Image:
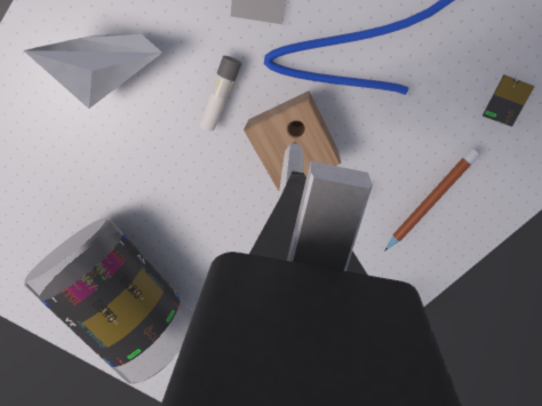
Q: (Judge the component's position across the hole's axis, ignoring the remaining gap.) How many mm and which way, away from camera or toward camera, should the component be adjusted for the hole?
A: 2 mm away from the camera.
